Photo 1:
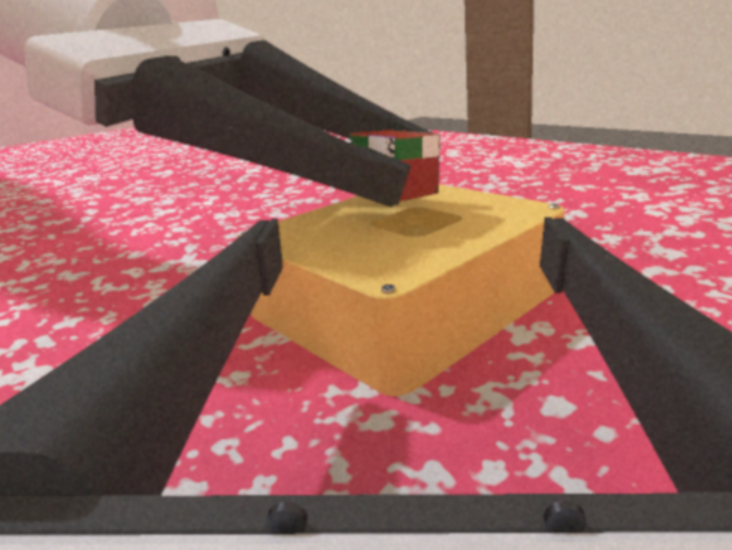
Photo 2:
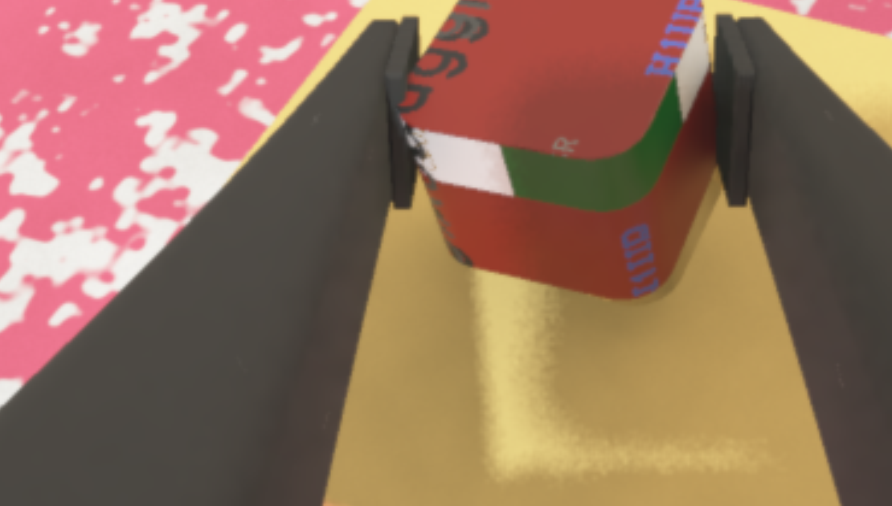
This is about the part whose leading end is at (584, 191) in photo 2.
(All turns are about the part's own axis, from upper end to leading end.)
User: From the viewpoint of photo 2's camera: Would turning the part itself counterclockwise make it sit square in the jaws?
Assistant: Yes

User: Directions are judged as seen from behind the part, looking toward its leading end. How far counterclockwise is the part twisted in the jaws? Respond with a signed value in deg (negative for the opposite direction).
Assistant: -23
